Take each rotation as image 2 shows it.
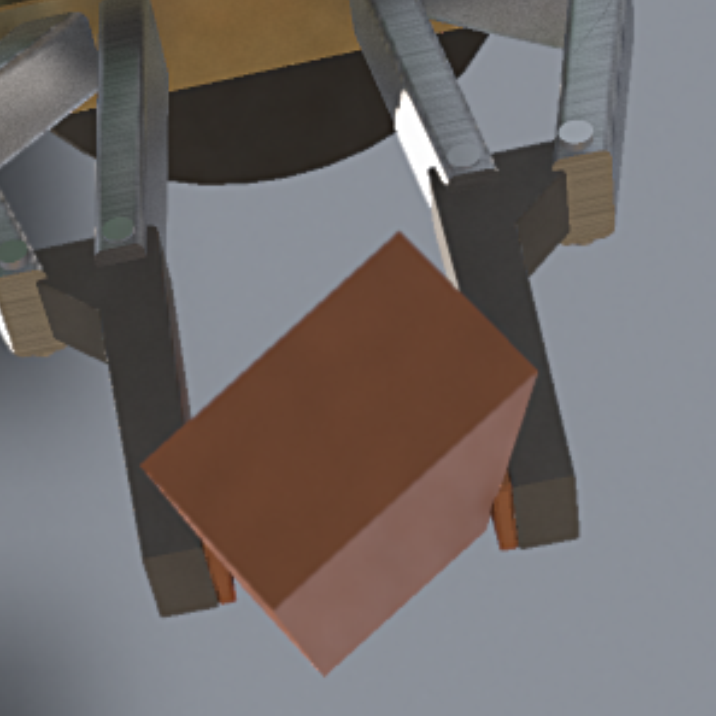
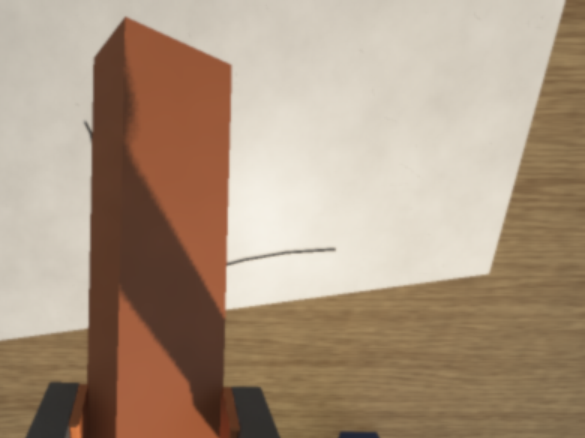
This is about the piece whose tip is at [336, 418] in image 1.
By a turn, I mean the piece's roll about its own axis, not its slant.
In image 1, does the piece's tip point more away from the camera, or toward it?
Toward
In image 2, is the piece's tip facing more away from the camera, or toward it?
Away
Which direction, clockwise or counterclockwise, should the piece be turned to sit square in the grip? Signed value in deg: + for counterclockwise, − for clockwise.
31
